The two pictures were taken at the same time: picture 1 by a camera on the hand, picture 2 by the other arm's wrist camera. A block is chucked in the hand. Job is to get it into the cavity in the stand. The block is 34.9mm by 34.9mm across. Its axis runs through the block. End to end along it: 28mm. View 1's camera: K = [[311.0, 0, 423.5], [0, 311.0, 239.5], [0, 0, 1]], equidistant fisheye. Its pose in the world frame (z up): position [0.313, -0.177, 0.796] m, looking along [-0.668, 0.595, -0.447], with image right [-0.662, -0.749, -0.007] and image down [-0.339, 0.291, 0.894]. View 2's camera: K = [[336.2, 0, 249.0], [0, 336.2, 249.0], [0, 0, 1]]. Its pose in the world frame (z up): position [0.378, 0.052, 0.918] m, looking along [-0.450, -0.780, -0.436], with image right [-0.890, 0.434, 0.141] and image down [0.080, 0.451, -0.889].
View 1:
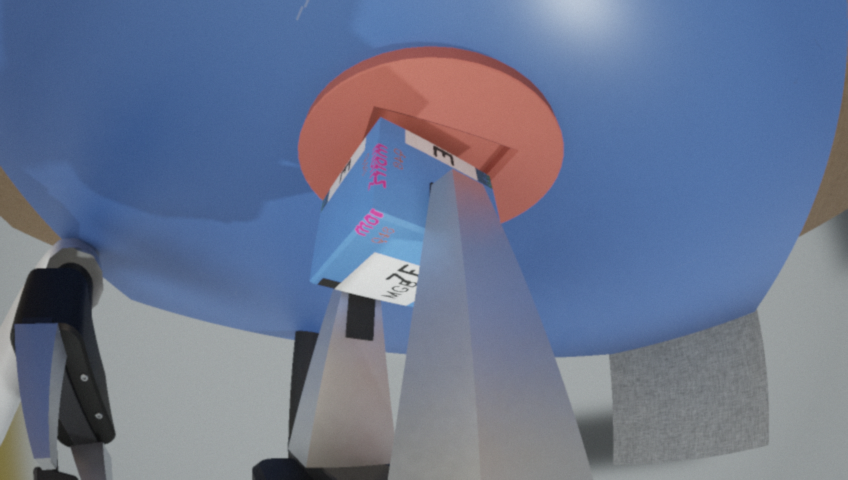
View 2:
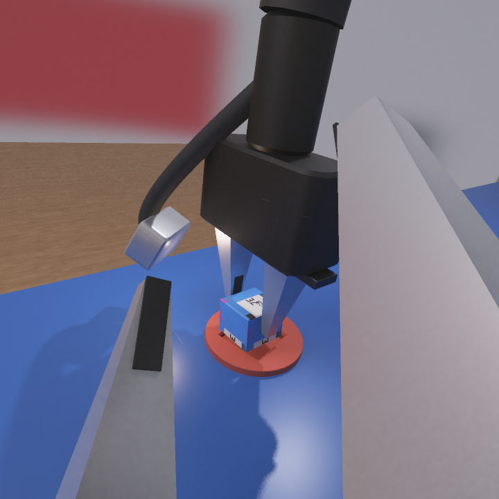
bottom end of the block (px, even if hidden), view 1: (402, 184)
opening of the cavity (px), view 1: (423, 174)
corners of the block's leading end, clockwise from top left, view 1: (382, 118), (485, 174), (417, 230), (326, 197)
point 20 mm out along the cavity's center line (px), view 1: (423, 233)
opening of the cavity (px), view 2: (253, 334)
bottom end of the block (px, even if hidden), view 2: (249, 333)
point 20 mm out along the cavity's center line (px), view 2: (256, 314)
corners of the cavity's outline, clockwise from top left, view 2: (220, 334), (248, 314), (284, 335), (258, 359)
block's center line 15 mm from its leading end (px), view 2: (250, 316)
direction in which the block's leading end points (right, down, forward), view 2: [-0.06, 0.93, 0.37]
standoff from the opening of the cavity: 5.6 mm
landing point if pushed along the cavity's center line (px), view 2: (248, 338)
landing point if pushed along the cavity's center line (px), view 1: (403, 169)

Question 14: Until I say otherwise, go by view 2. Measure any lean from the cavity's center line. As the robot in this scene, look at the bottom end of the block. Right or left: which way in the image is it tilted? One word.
right

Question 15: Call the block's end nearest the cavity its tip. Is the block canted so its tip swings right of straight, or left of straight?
Right

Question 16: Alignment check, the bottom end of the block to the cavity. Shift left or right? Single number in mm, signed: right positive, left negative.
2.9

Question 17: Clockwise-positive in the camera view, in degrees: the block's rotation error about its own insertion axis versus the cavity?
15°

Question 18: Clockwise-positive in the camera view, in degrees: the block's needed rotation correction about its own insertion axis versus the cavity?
-15°

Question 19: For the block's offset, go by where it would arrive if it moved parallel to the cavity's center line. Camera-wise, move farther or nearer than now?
Farther

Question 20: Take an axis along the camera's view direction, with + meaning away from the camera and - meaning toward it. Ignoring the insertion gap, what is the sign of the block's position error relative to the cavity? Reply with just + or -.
-

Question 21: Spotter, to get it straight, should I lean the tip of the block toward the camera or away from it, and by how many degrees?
Away from the camera, 4°

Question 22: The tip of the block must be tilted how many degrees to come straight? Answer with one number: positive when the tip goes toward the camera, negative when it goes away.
-4°

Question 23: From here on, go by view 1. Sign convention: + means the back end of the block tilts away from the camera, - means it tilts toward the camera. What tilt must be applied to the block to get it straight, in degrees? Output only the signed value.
+6

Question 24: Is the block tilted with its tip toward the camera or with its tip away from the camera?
It's tilted 6° with its tip away from the camera.

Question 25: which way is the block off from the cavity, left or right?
left

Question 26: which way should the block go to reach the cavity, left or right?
right
